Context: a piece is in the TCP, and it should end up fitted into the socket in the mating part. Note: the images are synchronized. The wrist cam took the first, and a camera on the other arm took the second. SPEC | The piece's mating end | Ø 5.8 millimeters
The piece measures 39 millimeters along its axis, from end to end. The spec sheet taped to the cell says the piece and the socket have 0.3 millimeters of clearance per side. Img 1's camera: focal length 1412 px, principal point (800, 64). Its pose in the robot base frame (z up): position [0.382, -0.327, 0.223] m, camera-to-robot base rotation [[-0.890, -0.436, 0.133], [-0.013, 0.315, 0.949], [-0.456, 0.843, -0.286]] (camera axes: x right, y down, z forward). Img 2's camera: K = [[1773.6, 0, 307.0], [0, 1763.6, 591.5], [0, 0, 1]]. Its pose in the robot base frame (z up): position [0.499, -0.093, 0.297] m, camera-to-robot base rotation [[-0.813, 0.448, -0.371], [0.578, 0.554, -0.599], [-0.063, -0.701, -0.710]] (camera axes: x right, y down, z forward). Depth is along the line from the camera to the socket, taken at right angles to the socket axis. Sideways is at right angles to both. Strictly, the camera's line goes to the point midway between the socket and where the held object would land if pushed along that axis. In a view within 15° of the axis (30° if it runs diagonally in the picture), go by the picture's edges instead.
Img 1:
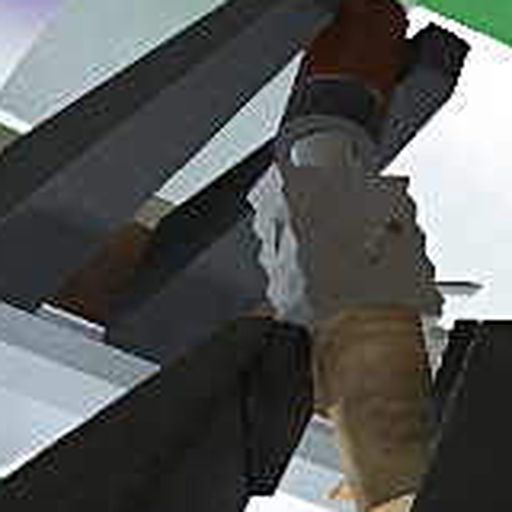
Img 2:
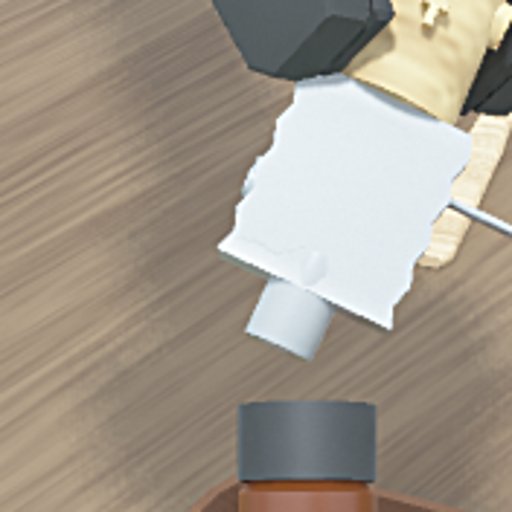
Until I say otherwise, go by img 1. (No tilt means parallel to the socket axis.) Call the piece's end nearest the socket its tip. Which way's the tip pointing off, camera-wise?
Toward the camera.

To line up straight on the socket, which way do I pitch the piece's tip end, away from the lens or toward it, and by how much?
Away from the lens, 9°

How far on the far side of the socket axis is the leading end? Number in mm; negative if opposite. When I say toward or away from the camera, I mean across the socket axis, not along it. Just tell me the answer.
-5.4

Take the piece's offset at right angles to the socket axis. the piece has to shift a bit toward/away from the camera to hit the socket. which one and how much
away, 5.4 mm

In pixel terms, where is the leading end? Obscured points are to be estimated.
(320, 147)

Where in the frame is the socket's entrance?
(326, 152)

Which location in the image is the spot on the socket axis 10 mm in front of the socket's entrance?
(307, 219)

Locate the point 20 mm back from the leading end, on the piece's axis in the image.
(363, 320)

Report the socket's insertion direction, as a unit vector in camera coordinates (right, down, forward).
[-0.07, -0.63, 0.78]

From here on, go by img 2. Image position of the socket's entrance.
(307, 406)

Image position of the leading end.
(277, 347)

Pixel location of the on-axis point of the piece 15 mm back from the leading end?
(358, 175)

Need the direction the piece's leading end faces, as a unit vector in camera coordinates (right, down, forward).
[-0.42, 0.91, 0.04]

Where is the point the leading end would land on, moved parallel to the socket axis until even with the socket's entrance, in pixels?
(277, 410)

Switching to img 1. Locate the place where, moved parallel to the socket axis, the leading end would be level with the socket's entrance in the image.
(330, 114)

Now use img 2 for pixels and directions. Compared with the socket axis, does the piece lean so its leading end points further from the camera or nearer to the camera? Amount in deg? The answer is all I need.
1 degree further

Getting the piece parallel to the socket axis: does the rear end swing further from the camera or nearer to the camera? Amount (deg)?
1 degree further
